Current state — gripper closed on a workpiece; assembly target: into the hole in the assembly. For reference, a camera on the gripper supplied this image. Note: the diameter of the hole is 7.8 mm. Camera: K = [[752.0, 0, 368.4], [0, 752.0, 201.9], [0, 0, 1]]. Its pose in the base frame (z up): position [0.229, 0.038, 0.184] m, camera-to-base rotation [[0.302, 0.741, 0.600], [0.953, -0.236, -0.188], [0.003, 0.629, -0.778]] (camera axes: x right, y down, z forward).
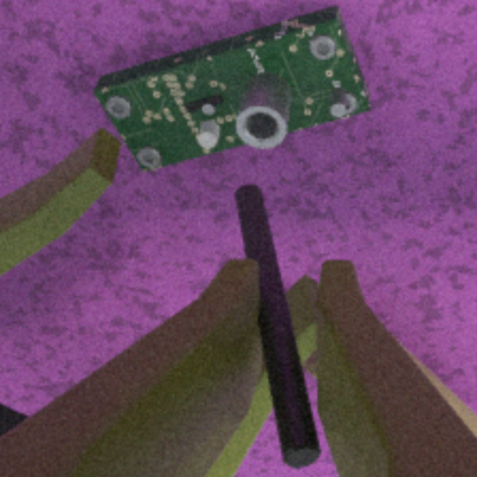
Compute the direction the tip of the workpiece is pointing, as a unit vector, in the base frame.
[-0.08, -0.23, -0.97]
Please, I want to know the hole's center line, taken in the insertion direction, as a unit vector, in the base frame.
[0.00, 0.00, -1.00]
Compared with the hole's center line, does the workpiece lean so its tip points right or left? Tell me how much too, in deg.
left, 14°
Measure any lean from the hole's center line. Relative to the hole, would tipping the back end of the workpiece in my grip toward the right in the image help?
No
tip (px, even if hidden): (248, 193)
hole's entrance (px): (261, 127)
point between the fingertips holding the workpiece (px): (291, 316)
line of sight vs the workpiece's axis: 38°
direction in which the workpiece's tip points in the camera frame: [-0.24, -0.61, 0.75]
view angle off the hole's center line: 34°
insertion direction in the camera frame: [0.00, -0.63, 0.78]
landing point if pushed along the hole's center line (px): (261, 127)
